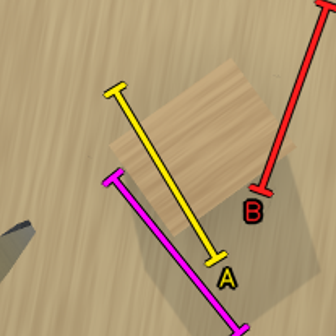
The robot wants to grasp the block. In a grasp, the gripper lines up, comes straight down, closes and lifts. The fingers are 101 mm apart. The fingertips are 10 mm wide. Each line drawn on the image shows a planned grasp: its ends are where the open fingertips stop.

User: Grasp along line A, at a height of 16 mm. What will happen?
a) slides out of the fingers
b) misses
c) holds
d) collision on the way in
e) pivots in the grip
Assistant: c
